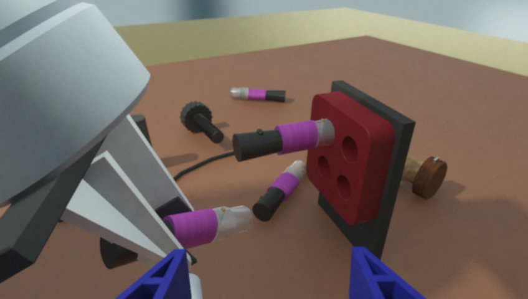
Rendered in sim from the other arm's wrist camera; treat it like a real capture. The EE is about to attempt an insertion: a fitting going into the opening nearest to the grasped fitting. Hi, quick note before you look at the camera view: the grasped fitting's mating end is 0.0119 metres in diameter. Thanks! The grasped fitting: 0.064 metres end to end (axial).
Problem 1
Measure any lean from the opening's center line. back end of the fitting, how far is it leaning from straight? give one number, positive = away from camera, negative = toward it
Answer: -28°

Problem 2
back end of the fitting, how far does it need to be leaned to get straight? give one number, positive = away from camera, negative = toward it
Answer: +28°

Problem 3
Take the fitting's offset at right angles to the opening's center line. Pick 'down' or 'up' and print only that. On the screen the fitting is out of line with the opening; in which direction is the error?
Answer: down

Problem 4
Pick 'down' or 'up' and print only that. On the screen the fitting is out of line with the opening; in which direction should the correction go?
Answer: up

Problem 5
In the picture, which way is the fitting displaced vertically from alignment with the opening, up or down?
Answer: Down
